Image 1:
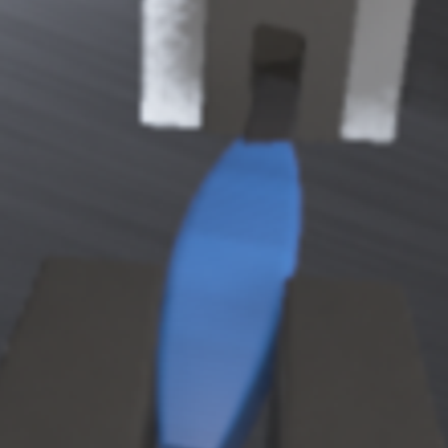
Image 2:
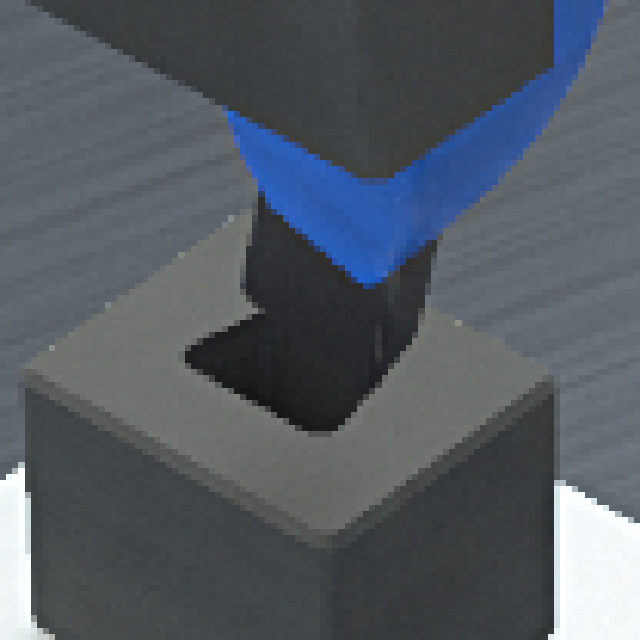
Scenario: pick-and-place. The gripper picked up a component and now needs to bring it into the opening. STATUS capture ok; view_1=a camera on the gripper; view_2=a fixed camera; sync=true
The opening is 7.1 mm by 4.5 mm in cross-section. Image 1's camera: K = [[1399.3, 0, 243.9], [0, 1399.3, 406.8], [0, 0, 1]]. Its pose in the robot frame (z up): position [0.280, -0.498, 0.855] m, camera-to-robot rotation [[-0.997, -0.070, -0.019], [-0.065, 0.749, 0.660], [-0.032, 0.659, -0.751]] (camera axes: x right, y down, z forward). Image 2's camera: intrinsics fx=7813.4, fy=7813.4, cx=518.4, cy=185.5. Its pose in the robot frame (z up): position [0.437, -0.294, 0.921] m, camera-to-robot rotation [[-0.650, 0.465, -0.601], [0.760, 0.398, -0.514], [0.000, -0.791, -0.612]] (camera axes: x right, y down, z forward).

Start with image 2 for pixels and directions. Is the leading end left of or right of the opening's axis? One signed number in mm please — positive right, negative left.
1.7

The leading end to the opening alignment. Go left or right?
Left

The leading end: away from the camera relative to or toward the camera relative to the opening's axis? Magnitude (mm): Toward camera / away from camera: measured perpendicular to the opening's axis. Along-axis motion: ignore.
Toward, 1.0 mm

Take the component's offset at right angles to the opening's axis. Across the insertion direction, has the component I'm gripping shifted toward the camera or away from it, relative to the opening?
It has shifted toward the camera.

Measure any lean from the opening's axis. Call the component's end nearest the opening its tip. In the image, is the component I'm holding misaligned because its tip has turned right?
No

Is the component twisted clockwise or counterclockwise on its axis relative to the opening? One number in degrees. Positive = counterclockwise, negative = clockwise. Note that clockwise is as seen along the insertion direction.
-1

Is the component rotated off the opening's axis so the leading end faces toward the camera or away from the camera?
Away

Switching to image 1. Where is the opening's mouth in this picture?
(276, 63)

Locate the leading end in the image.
(278, 101)

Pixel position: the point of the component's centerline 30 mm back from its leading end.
(206, 393)

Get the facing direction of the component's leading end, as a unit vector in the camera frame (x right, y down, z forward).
[0.19, -0.84, 0.51]

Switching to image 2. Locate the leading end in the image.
(334, 315)

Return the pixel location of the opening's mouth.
(288, 368)

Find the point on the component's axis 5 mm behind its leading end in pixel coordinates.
(351, 237)

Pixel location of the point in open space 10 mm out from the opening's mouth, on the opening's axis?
(283, 146)

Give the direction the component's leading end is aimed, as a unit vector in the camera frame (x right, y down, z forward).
[-0.14, 0.56, 0.82]

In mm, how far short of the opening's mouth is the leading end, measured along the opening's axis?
3.2 mm

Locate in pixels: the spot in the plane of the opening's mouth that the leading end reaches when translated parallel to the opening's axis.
(335, 386)

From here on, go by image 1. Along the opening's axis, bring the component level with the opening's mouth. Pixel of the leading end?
(279, 83)

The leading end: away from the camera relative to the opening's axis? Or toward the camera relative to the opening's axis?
Away

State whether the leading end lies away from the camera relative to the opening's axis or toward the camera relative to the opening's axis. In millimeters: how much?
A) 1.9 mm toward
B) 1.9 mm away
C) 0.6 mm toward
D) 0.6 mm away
B
